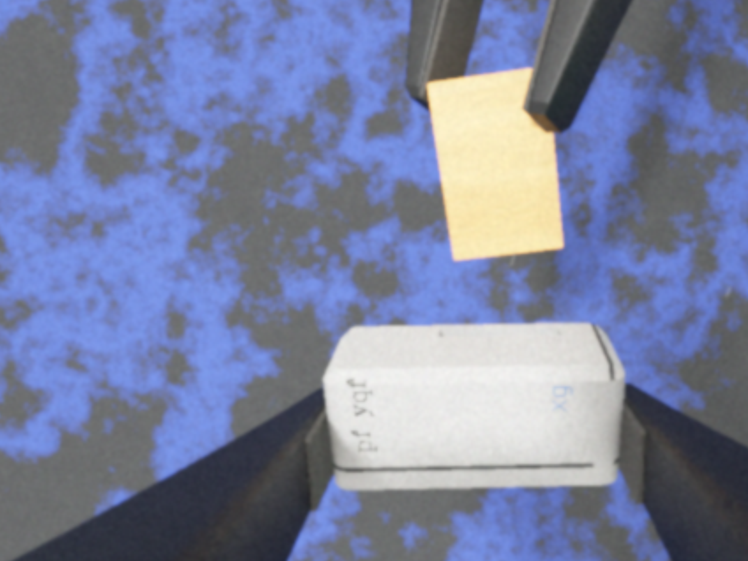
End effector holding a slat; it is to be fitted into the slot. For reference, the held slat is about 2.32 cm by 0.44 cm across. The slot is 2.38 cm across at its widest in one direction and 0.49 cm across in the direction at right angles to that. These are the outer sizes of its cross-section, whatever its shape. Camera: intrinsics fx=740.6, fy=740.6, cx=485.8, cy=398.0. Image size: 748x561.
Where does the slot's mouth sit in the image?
(499,331)
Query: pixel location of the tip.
(508,251)
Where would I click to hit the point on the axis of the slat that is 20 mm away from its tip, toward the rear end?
(496,155)
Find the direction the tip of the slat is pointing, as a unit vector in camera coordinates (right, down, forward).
[0.13, 0.90, 0.42]
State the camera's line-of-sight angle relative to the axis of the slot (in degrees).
70°
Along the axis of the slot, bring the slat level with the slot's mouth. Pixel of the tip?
(508,300)
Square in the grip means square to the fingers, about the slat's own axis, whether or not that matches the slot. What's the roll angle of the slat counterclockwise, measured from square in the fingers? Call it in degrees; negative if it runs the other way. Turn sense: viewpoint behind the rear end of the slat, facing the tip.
28
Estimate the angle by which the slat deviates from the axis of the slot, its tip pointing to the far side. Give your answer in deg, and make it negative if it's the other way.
0
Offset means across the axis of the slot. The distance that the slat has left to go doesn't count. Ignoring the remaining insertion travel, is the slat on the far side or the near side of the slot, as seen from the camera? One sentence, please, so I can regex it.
It is on the far side.
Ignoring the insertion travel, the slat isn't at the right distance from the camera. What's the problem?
It's too far from the camera.
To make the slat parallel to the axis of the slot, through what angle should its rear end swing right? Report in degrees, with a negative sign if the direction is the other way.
7
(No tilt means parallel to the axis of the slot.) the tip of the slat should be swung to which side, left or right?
left
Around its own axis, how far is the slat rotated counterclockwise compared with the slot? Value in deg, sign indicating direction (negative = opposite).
-4
